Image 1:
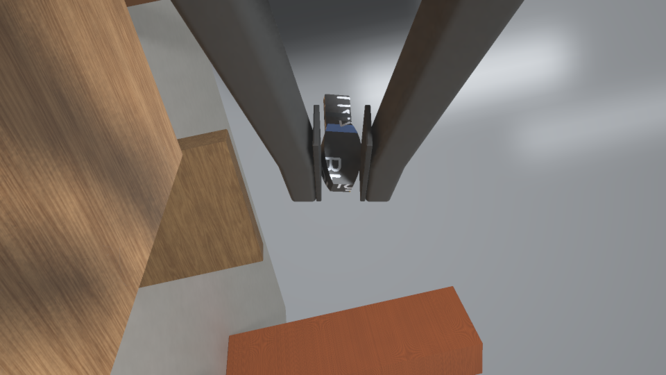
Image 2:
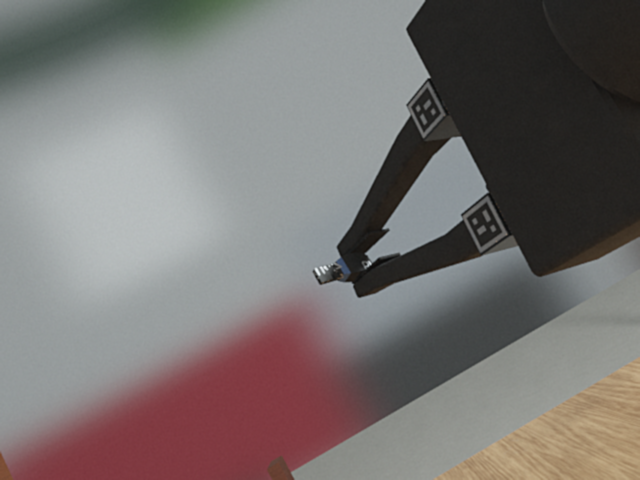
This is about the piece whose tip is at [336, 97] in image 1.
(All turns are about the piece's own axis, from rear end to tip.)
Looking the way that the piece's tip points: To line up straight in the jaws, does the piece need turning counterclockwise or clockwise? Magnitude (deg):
counterclockwise, 10.4°

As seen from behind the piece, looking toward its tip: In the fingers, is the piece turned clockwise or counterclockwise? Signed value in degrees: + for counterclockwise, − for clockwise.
-10.4
